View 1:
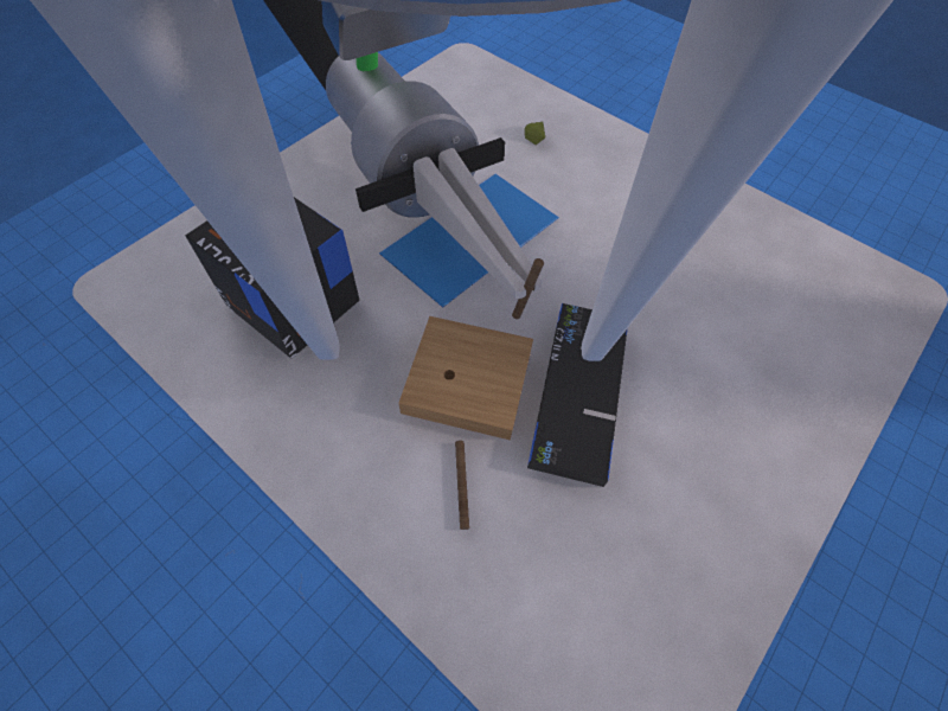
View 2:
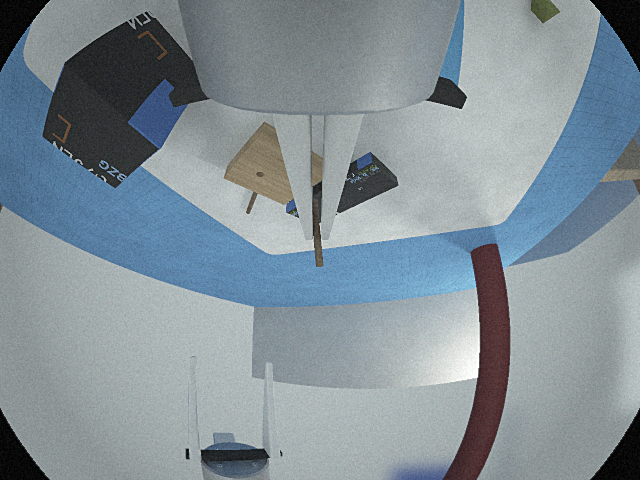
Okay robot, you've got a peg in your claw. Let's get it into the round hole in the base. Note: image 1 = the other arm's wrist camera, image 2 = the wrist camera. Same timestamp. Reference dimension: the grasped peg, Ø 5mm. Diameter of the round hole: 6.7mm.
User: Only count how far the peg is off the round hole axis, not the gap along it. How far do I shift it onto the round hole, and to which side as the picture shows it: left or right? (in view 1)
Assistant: 34.9 mm to the left

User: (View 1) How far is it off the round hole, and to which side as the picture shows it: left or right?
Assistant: 34.9 mm to the right

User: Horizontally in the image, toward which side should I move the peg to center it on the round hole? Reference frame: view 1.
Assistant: The left.

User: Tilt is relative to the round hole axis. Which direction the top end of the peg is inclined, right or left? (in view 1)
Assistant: It is inclined to the right.

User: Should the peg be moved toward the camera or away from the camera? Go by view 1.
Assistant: toward the camera

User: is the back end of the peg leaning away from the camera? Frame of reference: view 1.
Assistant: no

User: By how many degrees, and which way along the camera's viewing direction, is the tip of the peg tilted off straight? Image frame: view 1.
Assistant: 2° away from the camera
